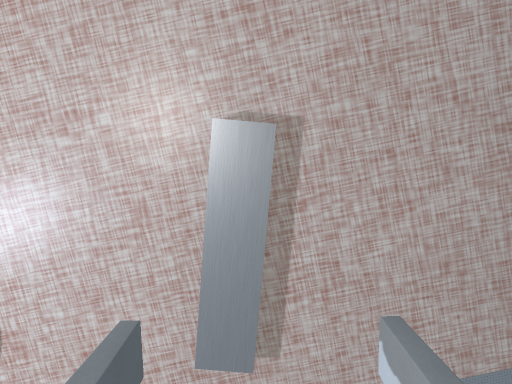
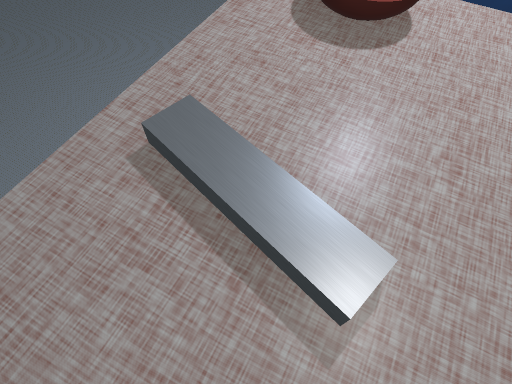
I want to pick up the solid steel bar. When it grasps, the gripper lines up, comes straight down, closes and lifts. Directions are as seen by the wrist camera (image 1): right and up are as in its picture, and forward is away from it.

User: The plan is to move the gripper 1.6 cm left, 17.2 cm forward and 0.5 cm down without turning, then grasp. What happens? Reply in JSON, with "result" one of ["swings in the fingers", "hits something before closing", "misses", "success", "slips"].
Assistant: {"result": "success"}

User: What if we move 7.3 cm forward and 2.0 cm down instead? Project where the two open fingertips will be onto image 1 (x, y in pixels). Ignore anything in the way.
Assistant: (190, 324) and (326, 322)

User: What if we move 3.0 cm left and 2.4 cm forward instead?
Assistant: (78, 319) and (269, 315)
